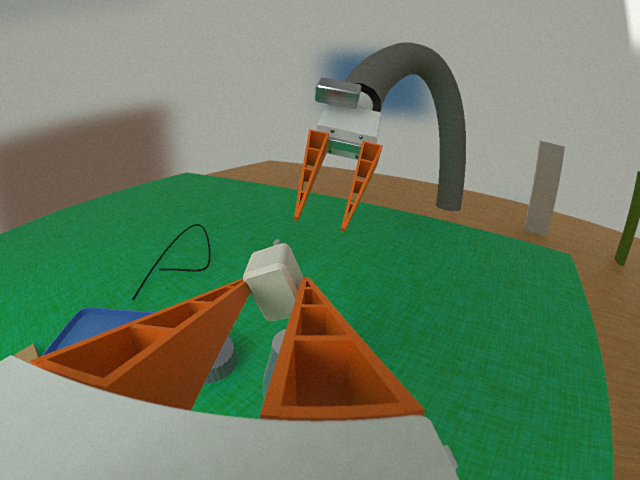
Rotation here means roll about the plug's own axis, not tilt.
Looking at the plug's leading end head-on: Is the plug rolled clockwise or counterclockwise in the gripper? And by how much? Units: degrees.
clockwise, 19.3°
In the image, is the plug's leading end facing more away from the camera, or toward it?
away
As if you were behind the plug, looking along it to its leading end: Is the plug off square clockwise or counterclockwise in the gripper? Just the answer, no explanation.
counterclockwise
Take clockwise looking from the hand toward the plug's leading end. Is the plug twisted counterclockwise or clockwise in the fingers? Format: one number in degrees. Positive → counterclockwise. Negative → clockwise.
+19.3
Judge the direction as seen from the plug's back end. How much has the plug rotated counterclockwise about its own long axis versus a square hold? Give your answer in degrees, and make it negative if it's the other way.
+19.3
